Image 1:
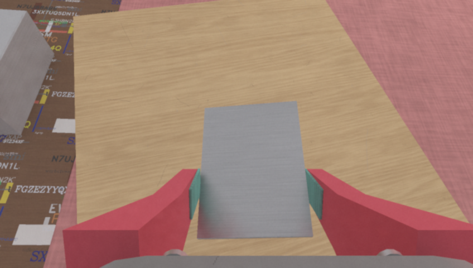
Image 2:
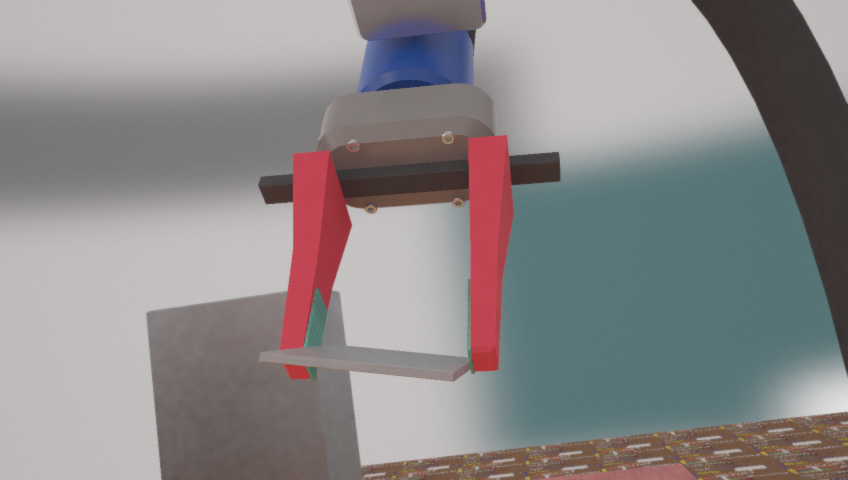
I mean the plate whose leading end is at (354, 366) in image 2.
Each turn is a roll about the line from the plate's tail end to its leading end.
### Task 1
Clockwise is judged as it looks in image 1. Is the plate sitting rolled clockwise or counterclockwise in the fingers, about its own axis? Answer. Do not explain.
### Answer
Counterclockwise
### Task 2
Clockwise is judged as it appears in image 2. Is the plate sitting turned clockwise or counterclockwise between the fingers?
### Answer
Clockwise
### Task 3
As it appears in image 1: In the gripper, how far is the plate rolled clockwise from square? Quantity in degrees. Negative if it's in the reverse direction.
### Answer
-8
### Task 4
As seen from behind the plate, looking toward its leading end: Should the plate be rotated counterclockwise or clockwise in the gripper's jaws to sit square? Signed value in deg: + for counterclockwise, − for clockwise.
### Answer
-8
